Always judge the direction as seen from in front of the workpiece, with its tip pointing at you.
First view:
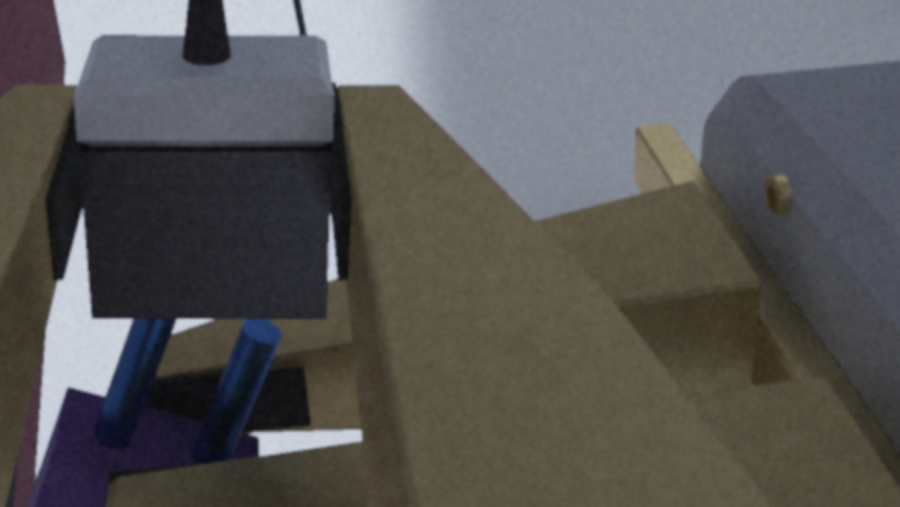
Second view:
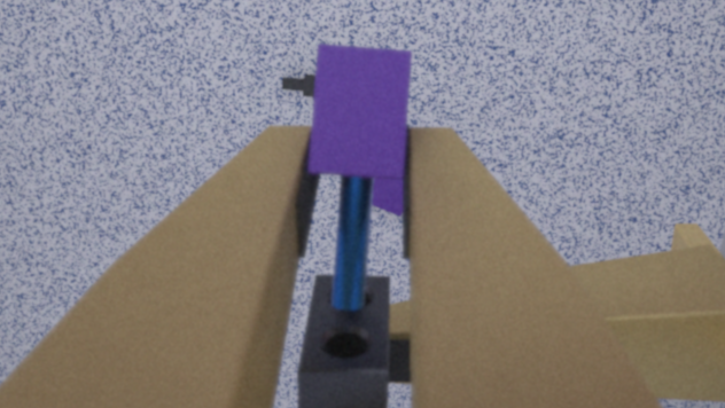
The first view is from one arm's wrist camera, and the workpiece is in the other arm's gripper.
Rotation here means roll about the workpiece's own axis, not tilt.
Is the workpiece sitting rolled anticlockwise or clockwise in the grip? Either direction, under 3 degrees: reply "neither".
neither
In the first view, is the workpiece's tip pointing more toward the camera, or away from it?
toward
